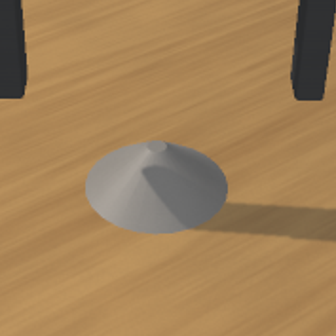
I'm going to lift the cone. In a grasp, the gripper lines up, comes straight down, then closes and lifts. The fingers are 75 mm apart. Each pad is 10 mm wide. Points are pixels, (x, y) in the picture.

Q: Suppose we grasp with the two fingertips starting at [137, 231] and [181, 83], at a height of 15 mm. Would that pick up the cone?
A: No.
